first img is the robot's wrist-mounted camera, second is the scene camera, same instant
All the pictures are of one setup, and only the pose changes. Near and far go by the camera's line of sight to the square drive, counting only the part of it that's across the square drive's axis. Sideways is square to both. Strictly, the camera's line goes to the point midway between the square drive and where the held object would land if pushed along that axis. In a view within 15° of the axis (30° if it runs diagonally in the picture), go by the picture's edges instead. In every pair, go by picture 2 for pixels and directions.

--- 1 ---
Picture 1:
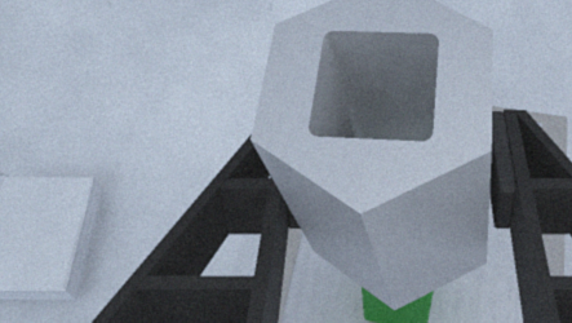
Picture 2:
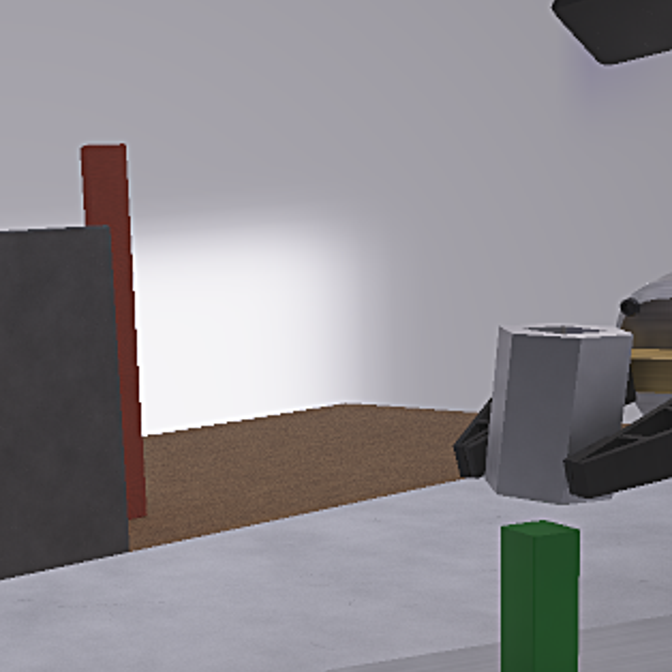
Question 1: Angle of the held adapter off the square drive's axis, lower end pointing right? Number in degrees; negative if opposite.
-5

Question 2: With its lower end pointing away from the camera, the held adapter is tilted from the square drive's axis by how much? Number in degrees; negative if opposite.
3

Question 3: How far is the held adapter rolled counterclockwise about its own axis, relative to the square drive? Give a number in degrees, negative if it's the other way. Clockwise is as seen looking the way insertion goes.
4

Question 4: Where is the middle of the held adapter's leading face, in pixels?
[545, 489]

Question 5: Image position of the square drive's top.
[539, 528]

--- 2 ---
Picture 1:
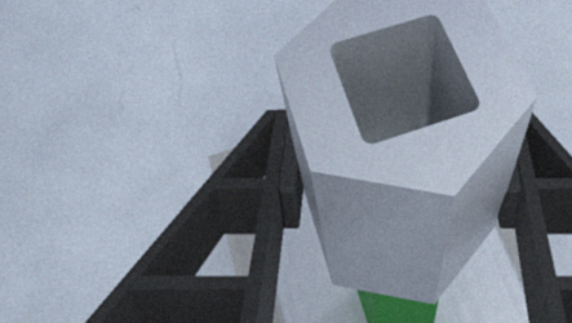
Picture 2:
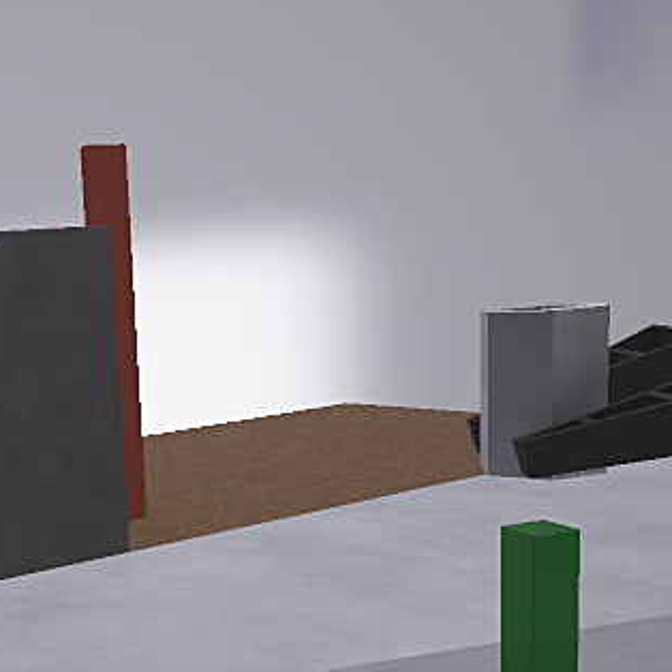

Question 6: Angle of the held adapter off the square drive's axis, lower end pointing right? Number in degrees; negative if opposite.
0

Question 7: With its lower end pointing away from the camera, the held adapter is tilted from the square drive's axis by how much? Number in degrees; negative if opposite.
0

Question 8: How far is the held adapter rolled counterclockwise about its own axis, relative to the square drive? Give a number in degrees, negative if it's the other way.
0

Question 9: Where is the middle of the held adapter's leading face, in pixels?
[540, 469]

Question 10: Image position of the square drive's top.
[539, 528]

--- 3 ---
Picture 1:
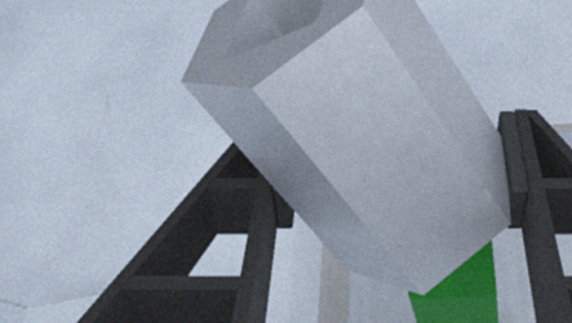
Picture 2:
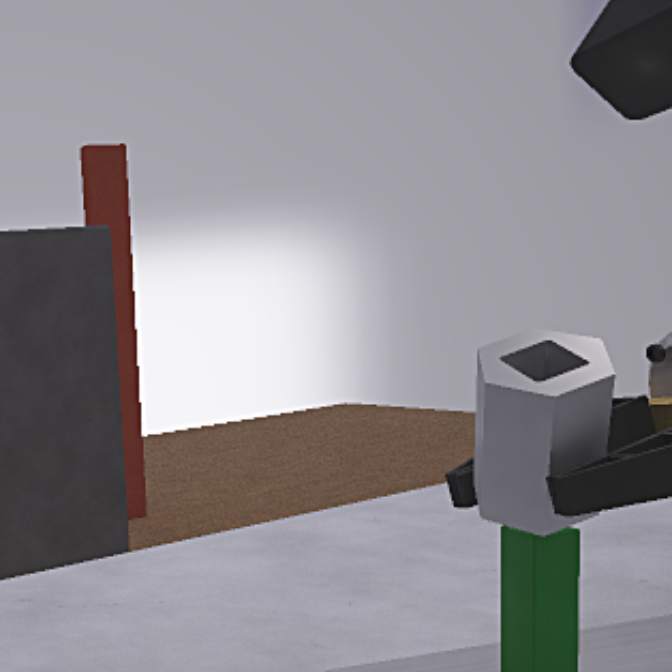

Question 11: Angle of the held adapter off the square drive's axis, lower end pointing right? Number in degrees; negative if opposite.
-3

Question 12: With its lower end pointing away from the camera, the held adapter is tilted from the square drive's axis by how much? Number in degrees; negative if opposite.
26

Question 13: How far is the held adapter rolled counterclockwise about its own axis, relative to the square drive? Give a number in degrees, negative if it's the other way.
0

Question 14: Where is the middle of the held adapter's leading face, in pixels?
[533, 498]

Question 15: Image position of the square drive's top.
[539, 528]
